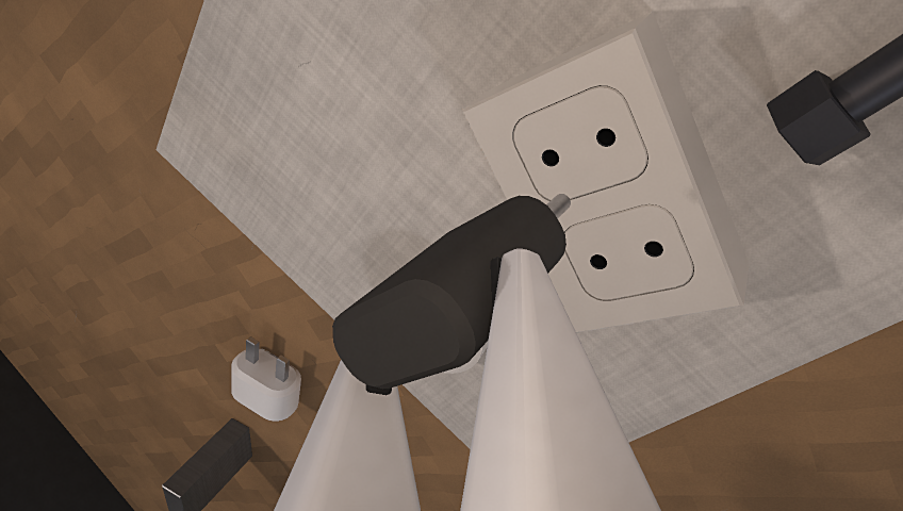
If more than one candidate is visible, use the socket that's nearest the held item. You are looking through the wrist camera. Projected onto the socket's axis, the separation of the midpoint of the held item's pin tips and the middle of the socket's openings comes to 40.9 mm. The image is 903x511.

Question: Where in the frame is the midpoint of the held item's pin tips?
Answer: (534, 215)
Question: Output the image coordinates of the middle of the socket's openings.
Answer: (577, 148)
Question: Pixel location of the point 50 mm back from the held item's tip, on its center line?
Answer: (426, 312)
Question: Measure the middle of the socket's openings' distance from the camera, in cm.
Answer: 19.0 cm
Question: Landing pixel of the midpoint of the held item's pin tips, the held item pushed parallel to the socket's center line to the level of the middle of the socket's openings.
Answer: (578, 158)
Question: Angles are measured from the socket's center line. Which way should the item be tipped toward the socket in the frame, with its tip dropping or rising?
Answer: rising
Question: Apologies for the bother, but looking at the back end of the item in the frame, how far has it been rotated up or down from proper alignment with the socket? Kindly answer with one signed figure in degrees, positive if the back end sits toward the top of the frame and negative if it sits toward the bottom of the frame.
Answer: +2°
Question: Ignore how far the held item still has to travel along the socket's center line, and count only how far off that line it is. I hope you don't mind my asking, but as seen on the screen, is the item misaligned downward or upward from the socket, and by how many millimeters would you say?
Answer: Downward, 3.2 mm
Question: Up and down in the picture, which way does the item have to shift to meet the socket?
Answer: Up
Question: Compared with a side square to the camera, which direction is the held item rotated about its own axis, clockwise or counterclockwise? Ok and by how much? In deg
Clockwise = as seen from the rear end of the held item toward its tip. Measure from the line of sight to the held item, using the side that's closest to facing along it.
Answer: clockwise, 13°
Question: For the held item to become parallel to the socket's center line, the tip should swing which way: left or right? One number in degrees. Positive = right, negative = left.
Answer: -5
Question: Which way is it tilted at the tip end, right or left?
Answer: right
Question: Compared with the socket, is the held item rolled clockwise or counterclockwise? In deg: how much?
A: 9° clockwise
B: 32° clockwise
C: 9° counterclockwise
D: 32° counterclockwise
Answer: C
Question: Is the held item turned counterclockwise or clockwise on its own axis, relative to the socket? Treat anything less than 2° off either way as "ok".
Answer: counterclockwise
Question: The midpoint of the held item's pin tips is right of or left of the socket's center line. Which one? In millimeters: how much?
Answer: right, 0.8 mm
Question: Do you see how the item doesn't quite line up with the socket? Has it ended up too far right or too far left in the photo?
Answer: It's ended up too far right.
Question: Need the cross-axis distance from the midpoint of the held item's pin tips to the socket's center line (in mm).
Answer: 3.3 mm
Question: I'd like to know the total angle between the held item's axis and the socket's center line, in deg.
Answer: 6°
